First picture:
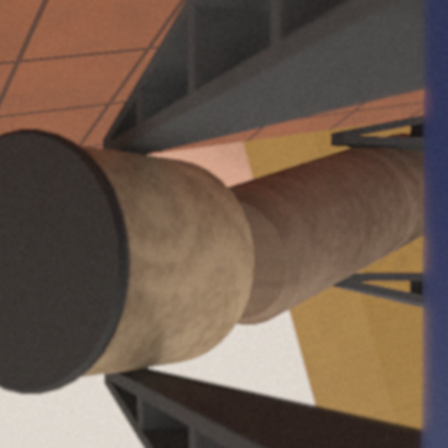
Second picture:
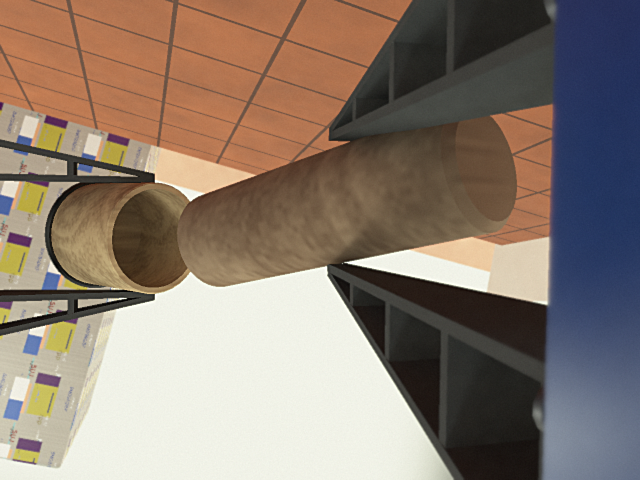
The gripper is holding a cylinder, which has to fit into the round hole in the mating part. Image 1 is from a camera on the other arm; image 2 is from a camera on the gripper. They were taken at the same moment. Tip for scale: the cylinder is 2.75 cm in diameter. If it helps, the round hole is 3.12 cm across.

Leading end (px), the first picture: [232, 259]
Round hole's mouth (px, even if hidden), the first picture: [166, 261]
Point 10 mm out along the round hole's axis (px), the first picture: [198, 261]
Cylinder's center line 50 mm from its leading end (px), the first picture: [341, 212]
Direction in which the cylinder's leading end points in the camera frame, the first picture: [-0.60, 0.24, -0.76]
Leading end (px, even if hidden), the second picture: [213, 241]
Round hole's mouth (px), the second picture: [156, 238]
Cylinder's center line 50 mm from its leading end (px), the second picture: [339, 206]
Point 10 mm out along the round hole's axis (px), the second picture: [175, 239]
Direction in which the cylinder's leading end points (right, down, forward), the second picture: [-0.72, 0.18, 0.67]
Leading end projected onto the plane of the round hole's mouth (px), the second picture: [162, 237]
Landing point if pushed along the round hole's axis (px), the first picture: [155, 260]

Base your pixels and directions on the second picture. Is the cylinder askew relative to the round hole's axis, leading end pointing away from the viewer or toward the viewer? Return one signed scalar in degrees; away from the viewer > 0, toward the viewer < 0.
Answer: 1

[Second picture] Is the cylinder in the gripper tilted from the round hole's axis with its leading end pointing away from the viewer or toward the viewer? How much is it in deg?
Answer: Away, 1°

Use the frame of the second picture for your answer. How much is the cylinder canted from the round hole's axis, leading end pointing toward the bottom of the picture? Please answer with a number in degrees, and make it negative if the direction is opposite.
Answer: 12

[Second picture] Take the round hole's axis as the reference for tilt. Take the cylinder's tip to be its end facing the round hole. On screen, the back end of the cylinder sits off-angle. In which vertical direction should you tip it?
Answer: Down
